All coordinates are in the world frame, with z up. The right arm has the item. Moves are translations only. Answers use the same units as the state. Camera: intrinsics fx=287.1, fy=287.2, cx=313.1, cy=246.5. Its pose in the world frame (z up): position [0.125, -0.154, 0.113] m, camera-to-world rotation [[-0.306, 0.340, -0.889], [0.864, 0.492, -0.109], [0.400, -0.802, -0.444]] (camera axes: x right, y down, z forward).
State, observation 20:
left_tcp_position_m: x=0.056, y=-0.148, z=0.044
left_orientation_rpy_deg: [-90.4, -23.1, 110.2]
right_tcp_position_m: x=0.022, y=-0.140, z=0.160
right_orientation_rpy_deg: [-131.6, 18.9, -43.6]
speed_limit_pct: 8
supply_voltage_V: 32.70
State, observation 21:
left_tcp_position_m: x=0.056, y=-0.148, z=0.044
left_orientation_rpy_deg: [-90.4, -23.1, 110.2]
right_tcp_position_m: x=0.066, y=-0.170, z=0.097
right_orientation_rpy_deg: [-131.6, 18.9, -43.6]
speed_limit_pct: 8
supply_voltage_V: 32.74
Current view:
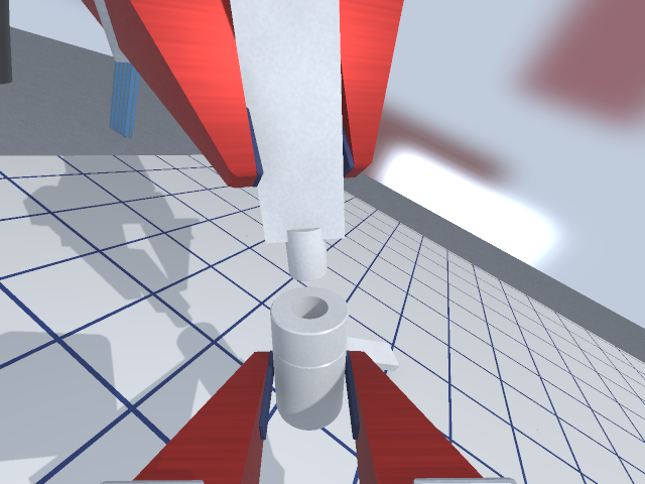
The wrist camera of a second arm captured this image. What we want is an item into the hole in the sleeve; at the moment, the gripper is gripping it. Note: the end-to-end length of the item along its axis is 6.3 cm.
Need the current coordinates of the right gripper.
x=0.066, y=-0.170, z=0.097

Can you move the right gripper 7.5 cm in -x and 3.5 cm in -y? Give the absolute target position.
x=-0.009, y=-0.205, z=0.097
